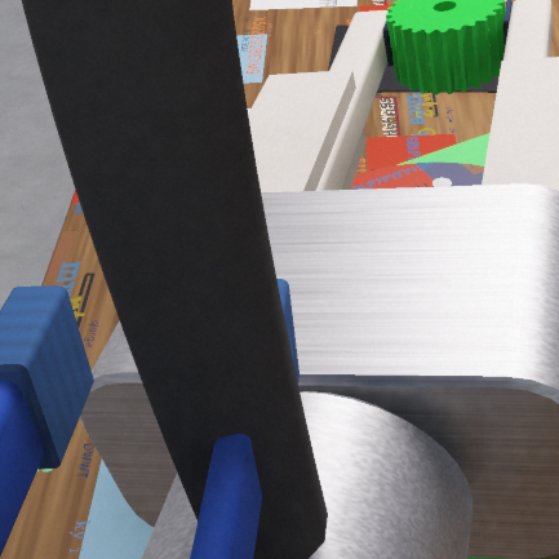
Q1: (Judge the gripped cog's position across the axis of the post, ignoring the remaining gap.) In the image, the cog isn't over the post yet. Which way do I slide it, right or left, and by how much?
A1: Left, 2 mm
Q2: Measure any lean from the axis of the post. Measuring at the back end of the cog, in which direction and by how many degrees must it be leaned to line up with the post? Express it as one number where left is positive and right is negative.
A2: -7°
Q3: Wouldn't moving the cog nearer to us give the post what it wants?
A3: Yes
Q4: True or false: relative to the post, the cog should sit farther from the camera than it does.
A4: False
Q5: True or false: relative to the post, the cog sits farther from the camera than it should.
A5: True
